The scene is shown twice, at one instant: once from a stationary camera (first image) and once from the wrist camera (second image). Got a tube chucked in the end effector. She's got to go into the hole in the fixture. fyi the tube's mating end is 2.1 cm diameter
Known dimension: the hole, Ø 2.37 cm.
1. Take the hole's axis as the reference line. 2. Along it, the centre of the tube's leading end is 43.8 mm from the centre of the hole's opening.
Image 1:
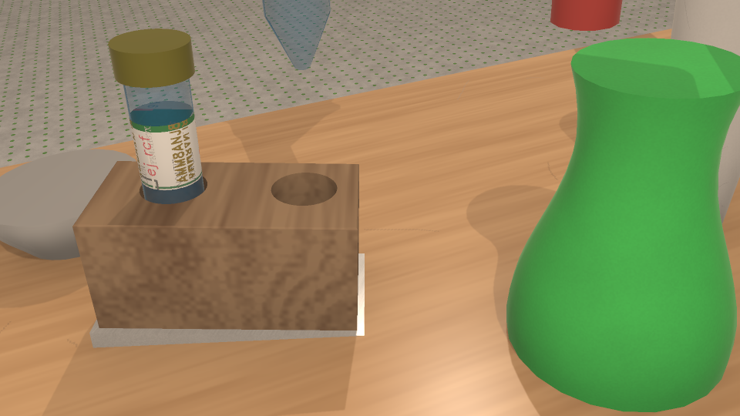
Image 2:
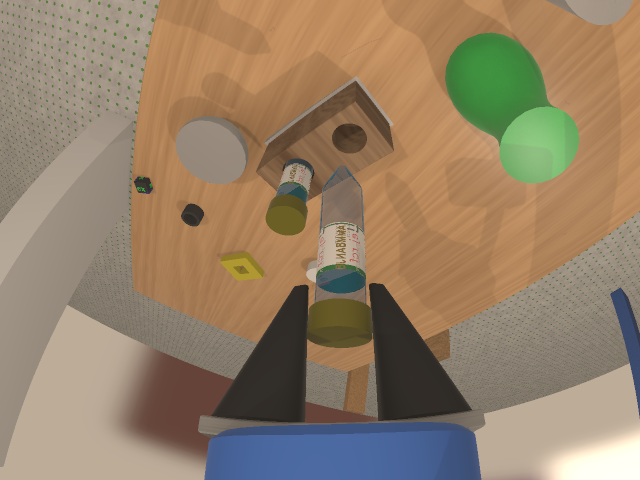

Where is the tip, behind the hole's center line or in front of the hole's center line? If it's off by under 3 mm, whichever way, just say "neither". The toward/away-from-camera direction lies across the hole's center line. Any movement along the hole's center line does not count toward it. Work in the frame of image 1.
Behind
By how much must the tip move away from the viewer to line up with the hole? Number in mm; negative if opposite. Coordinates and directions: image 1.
-5.1
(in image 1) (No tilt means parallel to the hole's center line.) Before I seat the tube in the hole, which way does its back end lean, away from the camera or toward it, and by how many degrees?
Toward the camera, by 6 degrees.
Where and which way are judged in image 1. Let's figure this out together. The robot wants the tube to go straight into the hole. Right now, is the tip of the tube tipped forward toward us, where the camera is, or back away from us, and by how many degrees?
Back away from us, 6 degrees.
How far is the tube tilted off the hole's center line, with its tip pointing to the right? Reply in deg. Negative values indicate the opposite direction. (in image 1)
3
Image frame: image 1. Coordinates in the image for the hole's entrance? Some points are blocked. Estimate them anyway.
(304, 188)
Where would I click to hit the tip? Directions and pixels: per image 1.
(302, 66)
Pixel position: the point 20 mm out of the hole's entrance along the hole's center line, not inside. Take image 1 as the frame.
(302, 138)
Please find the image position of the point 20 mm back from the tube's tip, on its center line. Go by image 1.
(296, 8)
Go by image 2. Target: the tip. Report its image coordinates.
(342, 168)
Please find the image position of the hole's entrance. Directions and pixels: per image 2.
(349, 138)
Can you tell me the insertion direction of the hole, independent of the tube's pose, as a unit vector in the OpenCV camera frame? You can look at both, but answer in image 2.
[0.10, -0.72, 0.68]
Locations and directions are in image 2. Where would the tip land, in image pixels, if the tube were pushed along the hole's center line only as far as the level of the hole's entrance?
(345, 132)
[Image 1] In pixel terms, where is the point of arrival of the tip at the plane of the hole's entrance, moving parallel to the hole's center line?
(306, 181)
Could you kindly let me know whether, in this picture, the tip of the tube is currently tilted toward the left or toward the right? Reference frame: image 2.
The tip is tilted toward the left.
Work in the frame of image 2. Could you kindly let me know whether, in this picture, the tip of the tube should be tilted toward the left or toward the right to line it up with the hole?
The tip should be tilted toward the right.
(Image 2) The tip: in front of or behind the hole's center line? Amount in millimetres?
In front, 4.3 mm
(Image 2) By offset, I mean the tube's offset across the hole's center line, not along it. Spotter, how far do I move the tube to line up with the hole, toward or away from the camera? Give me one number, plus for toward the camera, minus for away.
-4.3 mm
